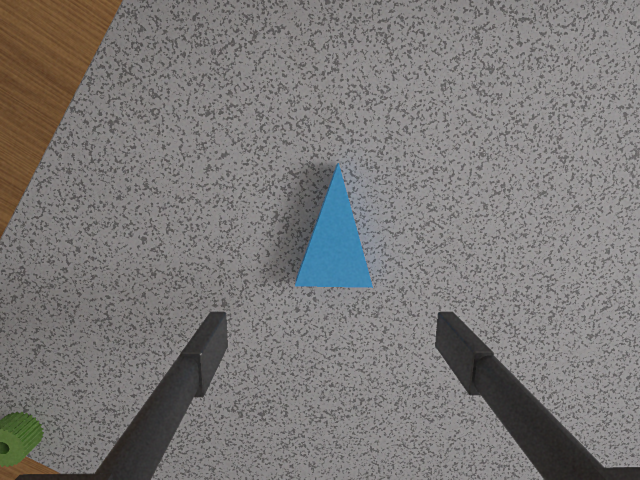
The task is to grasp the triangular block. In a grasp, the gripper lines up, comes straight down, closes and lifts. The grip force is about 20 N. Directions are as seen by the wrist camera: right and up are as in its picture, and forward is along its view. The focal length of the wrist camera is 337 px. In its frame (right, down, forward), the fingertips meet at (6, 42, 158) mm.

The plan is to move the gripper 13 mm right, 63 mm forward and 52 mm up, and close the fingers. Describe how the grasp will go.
It's held firmly, and lifts cleanly.
